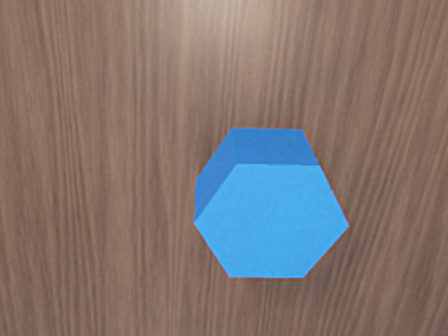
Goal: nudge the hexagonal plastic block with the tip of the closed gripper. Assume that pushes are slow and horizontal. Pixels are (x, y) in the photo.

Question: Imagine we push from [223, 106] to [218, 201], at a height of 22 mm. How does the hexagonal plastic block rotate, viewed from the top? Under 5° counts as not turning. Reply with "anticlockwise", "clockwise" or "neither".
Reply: anticlockwise
